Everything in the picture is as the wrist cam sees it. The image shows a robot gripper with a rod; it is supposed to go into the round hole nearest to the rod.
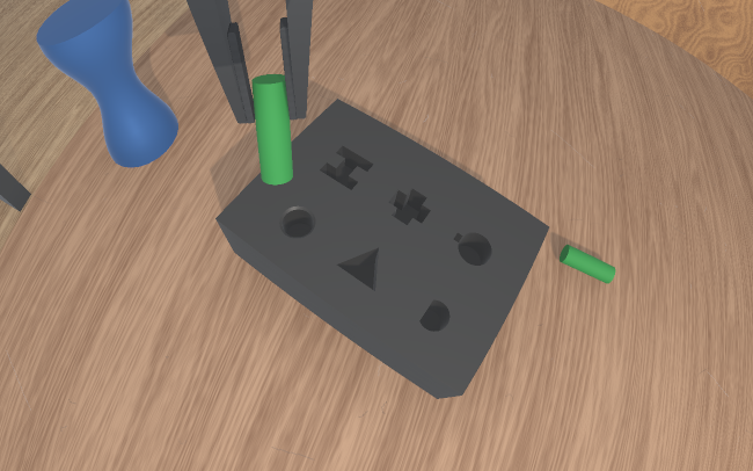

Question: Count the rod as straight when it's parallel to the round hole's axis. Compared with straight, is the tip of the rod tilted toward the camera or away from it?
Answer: The tip is tilted 25° toward the camera.
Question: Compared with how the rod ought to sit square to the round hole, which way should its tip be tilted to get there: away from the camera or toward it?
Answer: Away from the camera
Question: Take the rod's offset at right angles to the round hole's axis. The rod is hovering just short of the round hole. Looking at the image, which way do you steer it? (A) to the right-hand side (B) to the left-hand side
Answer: A
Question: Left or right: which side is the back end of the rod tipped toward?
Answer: Right
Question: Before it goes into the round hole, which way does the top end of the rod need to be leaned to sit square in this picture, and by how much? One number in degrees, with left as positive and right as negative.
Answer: 5°
